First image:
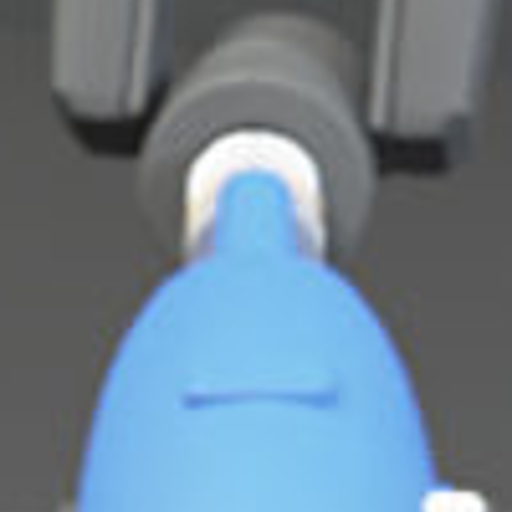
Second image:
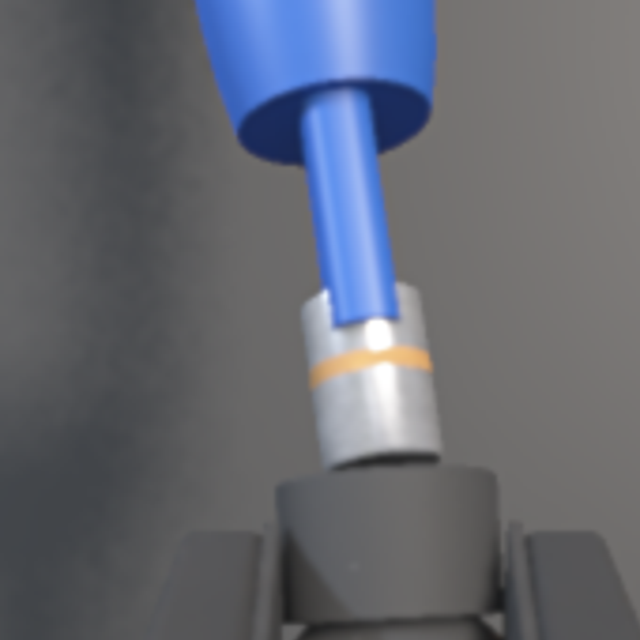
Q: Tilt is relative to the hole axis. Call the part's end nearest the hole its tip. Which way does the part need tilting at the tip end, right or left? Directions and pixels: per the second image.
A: Left
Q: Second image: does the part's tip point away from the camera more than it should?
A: no
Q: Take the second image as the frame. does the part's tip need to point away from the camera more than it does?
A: yes
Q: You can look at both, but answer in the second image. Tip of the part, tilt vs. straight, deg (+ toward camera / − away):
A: 8°
